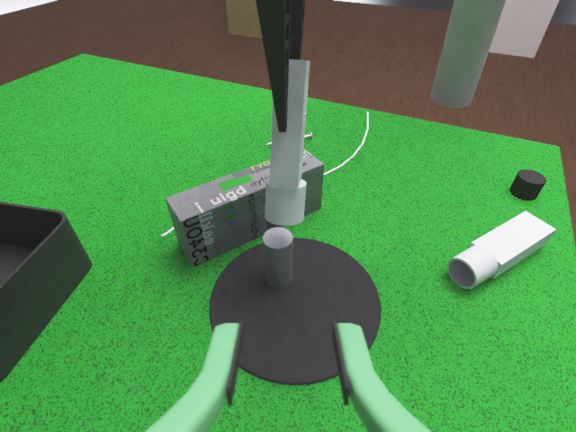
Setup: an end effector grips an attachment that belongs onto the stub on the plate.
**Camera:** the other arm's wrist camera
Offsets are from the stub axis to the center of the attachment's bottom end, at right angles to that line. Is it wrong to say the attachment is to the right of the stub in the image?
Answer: No
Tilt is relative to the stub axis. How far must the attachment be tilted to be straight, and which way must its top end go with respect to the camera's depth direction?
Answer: 20 degrees, top end toward the camera
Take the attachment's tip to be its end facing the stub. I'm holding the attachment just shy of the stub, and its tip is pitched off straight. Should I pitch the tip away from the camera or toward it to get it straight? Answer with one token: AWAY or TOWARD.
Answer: AWAY
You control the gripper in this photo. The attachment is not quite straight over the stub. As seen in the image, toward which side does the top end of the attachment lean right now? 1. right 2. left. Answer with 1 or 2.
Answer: 1
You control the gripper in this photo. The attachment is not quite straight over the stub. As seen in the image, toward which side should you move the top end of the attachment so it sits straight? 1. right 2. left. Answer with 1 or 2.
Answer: 2
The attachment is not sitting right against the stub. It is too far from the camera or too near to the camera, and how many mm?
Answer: Too near to the camera, by 3.0 mm.
